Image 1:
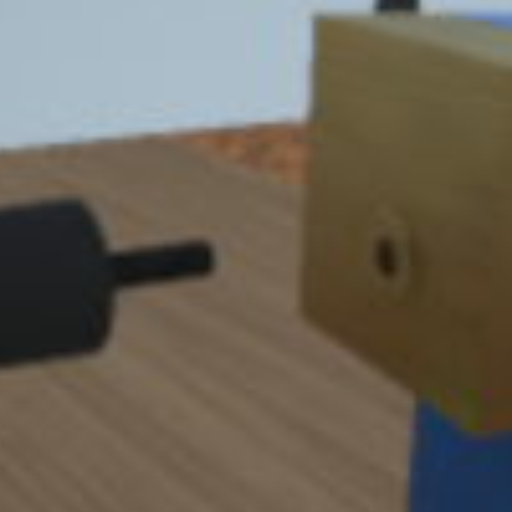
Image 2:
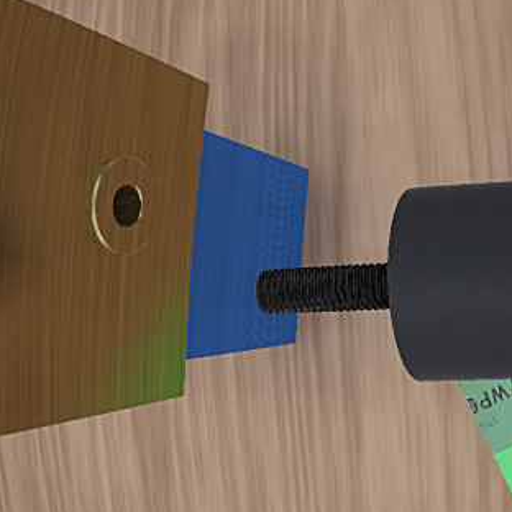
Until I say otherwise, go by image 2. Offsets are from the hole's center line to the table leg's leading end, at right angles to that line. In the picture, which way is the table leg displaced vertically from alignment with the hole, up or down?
Down

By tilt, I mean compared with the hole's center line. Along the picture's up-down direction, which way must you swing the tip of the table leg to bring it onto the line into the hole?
Upward

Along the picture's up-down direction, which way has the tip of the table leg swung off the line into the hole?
Downward
